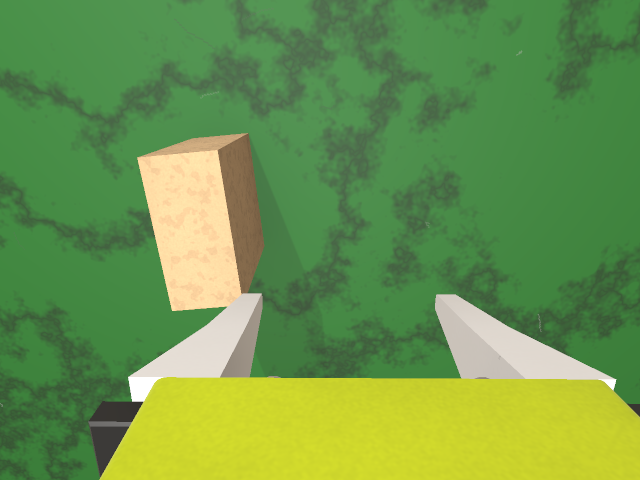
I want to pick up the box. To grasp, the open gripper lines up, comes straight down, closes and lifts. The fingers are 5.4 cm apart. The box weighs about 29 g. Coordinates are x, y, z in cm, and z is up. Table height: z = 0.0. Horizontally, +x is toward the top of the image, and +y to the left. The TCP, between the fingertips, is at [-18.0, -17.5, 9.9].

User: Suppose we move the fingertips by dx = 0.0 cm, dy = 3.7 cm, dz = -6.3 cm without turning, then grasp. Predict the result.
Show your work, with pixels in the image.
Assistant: Open fingertips: [197, 236] and [317, 237]
Their height above the table: 3.6 cm
Way in: a finger hits the box at [162, 268].
Answer: A finger hits the box on the way in.
